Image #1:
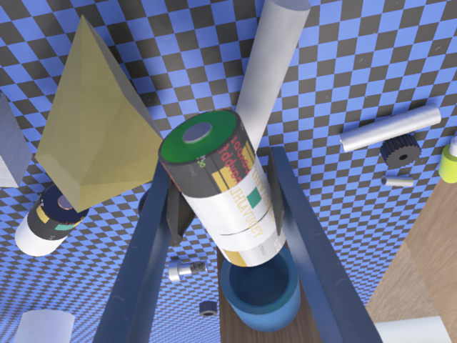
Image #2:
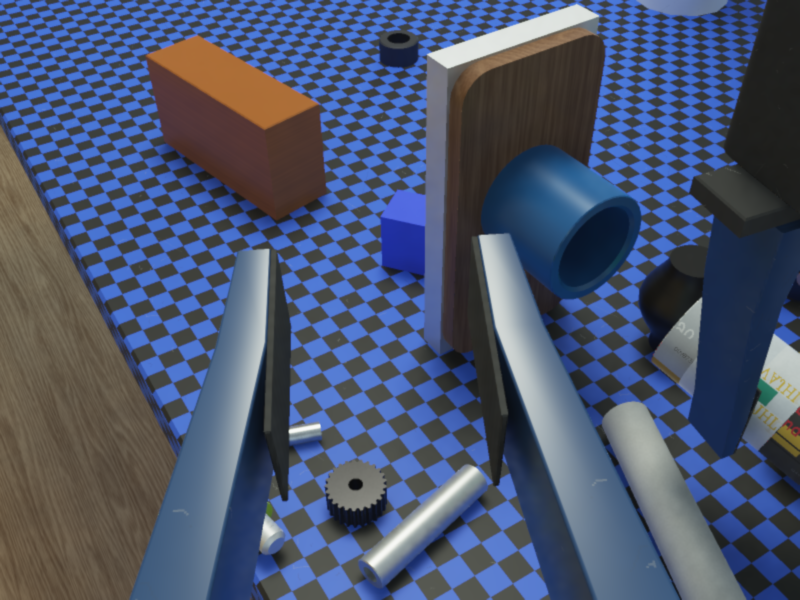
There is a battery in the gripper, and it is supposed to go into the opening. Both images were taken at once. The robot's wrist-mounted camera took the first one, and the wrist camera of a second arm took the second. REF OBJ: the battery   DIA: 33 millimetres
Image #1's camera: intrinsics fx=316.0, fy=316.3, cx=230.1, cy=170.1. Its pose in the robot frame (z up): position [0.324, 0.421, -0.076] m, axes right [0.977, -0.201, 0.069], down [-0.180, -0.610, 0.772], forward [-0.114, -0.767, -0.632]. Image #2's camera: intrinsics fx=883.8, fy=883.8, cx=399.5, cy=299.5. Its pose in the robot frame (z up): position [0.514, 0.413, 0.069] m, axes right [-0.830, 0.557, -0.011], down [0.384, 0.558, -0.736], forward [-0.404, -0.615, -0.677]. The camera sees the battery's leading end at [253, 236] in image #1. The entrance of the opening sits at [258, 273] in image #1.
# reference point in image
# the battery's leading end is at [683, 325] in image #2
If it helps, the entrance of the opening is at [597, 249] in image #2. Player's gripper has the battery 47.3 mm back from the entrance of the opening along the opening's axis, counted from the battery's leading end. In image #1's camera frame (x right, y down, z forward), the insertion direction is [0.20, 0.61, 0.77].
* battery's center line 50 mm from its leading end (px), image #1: [210, 157]
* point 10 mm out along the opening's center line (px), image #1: [255, 267]
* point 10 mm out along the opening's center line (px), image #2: [615, 263]
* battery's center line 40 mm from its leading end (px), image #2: [780, 403]
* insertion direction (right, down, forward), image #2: [-0.56, -0.56, 0.62]
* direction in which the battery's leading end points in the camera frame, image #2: [-0.68, -0.63, 0.38]
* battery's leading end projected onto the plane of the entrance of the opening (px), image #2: [588, 253]
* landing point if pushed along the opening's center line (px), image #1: [265, 272]

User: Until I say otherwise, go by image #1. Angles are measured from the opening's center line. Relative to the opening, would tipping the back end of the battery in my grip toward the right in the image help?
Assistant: Yes

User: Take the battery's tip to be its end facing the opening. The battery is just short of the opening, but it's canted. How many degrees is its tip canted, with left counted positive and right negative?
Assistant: -7°

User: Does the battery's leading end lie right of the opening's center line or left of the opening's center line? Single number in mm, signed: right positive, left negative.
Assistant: +4.1

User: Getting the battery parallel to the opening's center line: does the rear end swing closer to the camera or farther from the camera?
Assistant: closer

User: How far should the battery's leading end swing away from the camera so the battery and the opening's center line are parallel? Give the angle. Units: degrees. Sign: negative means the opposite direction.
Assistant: +14
